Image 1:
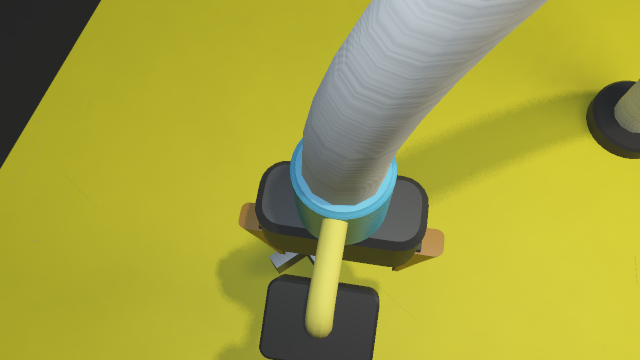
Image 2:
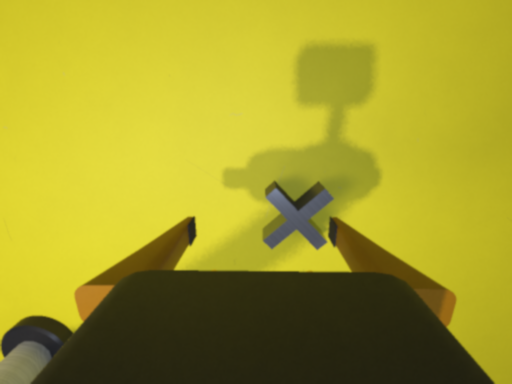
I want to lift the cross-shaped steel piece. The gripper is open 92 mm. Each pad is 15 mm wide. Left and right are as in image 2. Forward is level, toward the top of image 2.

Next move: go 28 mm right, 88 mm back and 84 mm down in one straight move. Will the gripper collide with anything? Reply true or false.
false
